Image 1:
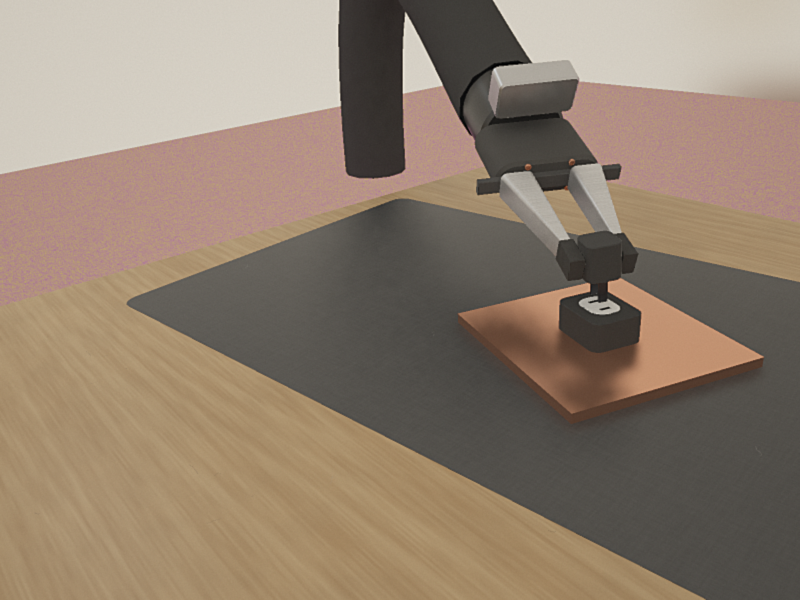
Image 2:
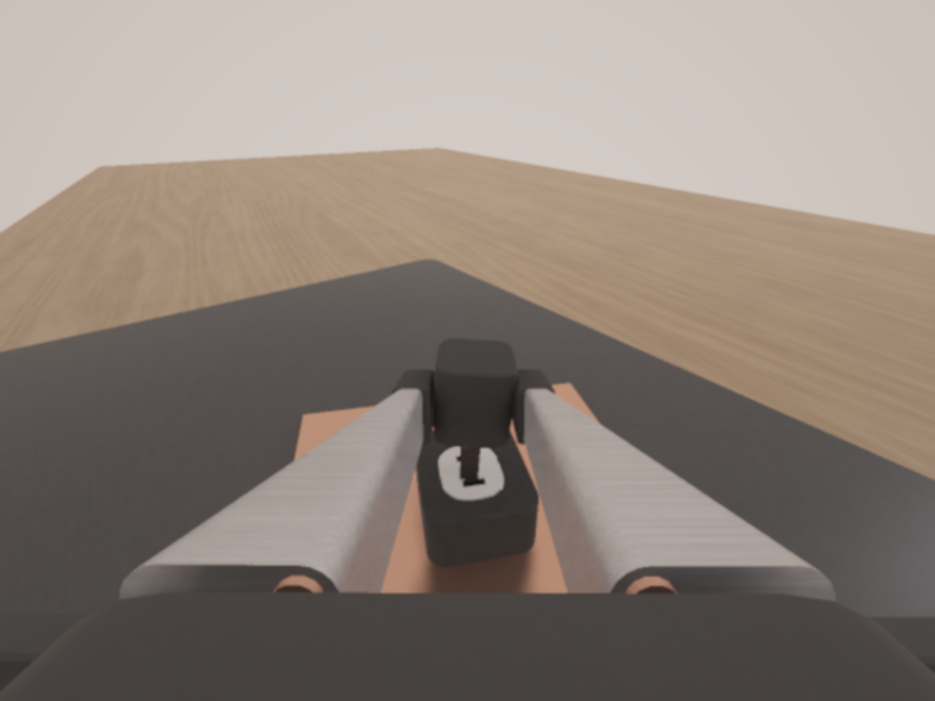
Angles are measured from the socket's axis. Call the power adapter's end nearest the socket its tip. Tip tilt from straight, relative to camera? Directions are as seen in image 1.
4° away from the camera.
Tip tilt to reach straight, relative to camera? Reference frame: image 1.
4° toward the camera.
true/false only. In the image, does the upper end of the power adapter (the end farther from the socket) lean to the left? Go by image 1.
true
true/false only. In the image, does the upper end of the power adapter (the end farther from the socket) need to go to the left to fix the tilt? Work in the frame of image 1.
false
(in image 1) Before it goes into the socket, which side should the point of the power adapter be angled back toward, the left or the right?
It should be angled back toward the left.
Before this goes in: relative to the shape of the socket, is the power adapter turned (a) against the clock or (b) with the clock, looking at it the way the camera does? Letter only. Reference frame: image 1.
b
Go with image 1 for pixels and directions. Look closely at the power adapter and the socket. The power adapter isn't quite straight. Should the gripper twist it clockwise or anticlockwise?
anticlockwise
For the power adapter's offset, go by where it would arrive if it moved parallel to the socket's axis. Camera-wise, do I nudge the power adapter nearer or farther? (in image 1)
nearer
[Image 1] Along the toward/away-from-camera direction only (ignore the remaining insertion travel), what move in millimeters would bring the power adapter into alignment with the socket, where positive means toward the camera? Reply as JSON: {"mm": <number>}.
{"mm": 2.7}
